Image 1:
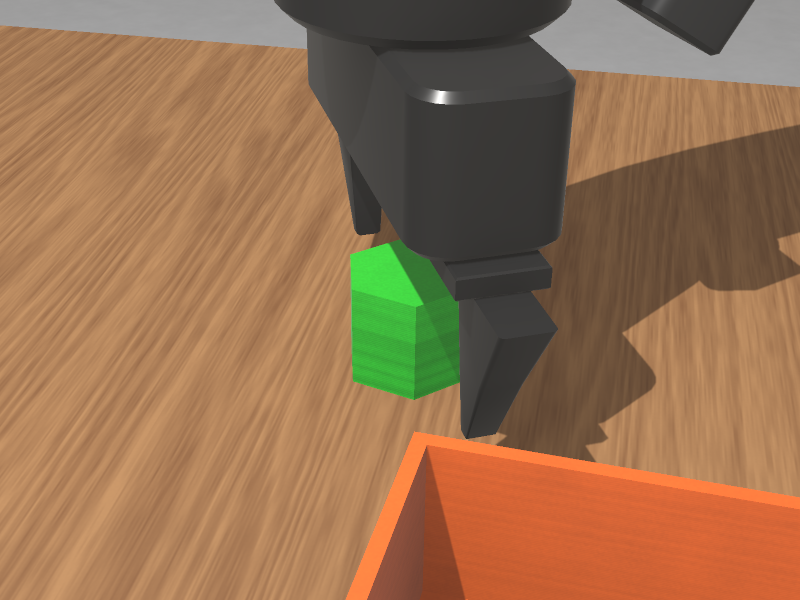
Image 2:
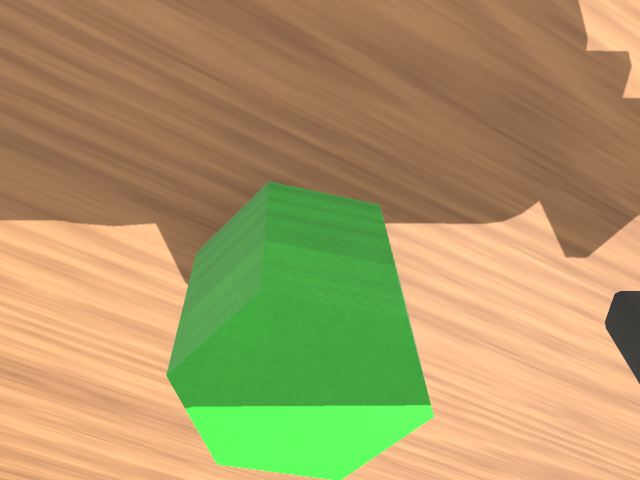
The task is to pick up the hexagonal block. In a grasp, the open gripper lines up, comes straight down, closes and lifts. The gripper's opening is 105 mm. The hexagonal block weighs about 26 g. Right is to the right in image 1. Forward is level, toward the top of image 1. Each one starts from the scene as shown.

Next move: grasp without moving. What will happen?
It's held firmly, and lifts cleanly.

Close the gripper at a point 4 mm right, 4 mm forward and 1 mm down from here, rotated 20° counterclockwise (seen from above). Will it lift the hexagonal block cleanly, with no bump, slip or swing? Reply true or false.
true

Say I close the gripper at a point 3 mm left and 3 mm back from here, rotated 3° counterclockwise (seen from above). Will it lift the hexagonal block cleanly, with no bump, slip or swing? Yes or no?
Yes

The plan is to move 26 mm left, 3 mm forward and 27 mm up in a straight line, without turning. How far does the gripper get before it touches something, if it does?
All the way

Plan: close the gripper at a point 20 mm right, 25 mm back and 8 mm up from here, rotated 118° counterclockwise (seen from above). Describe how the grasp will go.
The fingers miss it, and close on air.

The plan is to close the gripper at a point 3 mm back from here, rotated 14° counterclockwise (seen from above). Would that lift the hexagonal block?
Yes
